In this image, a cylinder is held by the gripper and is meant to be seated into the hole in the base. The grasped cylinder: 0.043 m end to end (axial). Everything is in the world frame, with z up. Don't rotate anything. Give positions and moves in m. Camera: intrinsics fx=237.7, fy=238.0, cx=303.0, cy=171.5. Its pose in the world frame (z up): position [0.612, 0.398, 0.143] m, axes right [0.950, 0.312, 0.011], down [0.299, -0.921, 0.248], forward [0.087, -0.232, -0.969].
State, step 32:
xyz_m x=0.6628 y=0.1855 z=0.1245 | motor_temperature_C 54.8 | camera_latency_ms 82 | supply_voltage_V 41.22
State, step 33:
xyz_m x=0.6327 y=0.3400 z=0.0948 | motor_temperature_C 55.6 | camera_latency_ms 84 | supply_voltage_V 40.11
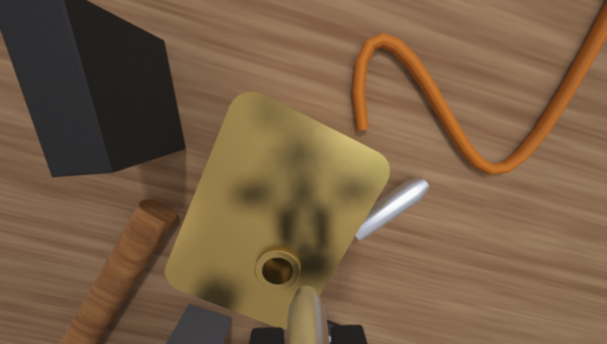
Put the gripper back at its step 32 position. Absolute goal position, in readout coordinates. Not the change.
x=0.6628 y=0.1855 z=0.1245
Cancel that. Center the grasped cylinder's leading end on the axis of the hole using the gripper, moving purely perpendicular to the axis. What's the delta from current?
x=-0.0106 y=-0.0022 z=0.0000
